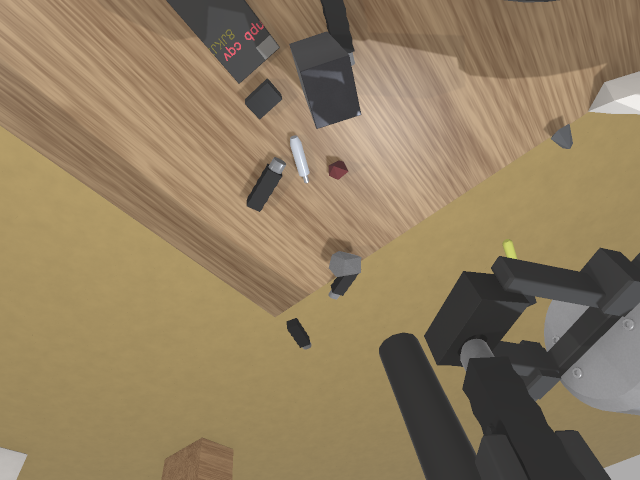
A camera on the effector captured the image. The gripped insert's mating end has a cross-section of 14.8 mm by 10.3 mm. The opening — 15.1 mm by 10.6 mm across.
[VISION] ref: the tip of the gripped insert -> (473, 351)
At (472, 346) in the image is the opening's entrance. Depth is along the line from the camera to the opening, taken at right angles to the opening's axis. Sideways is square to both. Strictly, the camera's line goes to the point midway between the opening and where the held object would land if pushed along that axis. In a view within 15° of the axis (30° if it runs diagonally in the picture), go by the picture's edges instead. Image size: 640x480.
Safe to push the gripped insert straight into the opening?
No. Tilt the gripped insert's rear end 10° away from the camera, pivoting on its tip. Twist it 15° clockwise, as seen from its rear end. Shift the gripped insert 1 mm right and 2 mm away from the camera. Then push it straight in.
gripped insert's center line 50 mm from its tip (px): (540, 478)
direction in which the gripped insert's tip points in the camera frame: [-0.04, -0.48, 0.87]
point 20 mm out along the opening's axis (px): (496, 389)
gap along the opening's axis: 3 mm
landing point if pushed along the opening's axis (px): (469, 345)
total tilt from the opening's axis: 10°
